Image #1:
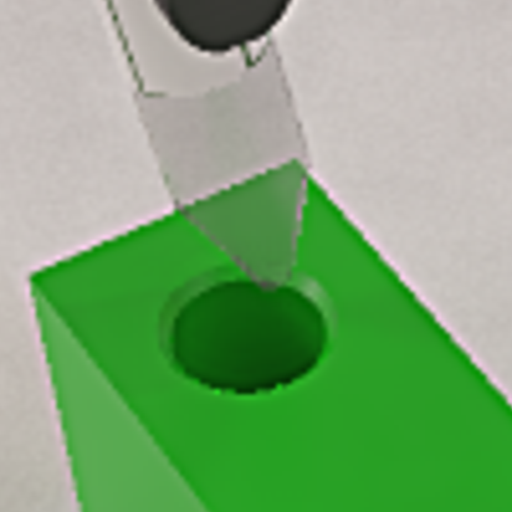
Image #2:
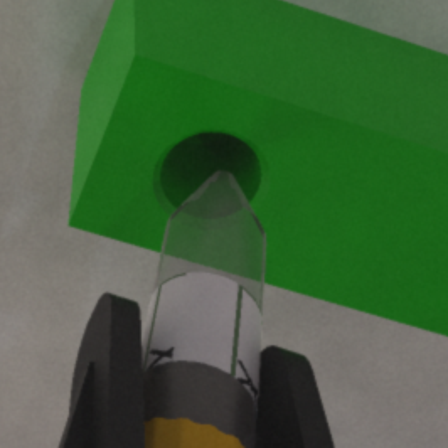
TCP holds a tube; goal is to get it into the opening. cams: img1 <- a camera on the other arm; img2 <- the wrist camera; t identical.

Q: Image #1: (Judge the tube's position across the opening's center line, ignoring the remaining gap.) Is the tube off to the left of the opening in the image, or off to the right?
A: It's off to the right.
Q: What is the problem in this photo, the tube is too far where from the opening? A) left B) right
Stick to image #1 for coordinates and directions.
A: B
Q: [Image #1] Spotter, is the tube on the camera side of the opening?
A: No
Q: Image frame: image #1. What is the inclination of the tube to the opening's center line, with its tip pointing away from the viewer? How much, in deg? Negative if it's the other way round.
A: -4
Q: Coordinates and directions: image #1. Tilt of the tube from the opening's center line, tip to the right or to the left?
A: Right
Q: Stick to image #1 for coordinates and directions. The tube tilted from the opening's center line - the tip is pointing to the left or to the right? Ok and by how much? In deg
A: Right, 11°
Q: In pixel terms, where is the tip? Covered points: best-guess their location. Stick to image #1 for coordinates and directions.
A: [274, 276]
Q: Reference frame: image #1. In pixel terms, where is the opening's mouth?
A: [247, 326]
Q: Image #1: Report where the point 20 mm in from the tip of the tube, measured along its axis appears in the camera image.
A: [205, 74]
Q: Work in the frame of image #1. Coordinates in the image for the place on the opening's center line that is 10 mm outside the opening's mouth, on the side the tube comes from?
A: [237, 235]
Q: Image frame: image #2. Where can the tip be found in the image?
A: [223, 179]
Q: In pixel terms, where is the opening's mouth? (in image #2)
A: [211, 180]
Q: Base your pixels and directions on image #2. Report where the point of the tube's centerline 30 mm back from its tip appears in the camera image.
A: [197, 374]
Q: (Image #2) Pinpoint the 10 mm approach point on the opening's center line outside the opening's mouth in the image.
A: [218, 227]
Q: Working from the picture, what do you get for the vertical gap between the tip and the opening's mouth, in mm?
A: 4.1 mm
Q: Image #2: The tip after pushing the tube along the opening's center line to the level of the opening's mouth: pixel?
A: [220, 162]
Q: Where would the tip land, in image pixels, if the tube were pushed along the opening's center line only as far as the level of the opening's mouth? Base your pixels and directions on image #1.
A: [278, 313]
